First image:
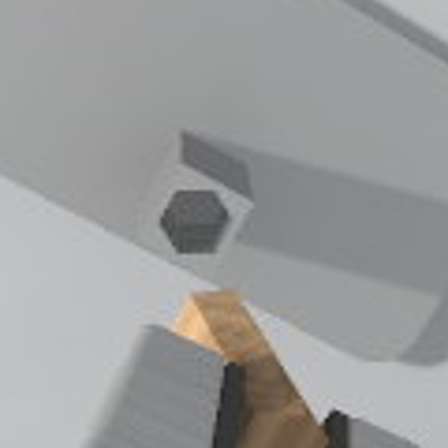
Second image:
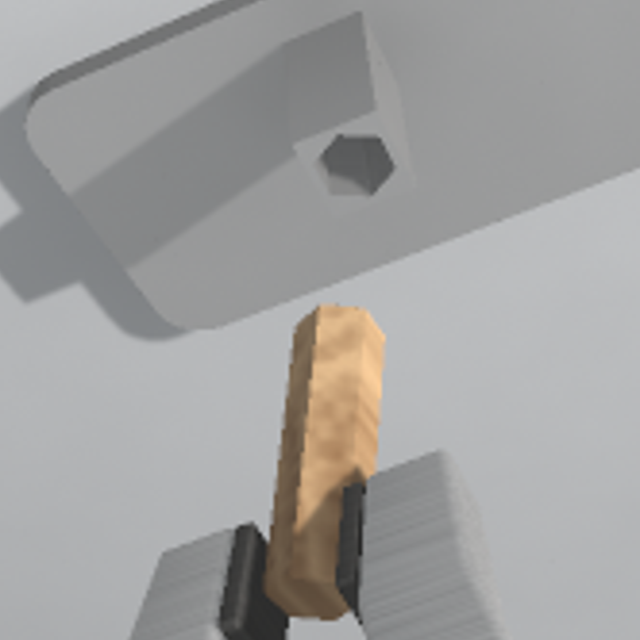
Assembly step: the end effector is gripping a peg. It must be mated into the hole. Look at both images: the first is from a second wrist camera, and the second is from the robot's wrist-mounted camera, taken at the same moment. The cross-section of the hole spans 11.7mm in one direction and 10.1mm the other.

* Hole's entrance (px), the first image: (196, 222)
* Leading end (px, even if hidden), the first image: (211, 323)
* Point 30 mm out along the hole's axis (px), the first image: (198, 281)
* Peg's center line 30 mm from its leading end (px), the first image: (265, 421)
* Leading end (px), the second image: (340, 328)
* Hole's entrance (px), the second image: (354, 166)
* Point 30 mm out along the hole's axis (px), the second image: (373, 310)
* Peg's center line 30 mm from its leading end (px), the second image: (320, 537)
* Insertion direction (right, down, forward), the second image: [-0.11, -0.74, 0.66]
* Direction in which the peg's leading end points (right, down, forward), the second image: [0.04, -0.81, 0.58]
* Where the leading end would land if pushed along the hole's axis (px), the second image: (322, 159)
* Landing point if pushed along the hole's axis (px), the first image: (206, 249)
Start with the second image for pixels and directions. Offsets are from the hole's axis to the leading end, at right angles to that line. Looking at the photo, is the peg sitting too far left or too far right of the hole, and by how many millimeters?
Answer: Too far left, 4.3 mm
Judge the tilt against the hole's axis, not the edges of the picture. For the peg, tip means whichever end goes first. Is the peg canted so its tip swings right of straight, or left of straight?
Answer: Right
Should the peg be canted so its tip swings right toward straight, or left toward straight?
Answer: Left
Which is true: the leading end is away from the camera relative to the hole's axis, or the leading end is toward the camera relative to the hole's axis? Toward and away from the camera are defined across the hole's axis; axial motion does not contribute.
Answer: Toward
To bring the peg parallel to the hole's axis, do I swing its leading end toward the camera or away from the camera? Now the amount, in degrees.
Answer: Away, 6°
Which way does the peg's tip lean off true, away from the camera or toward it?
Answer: Toward
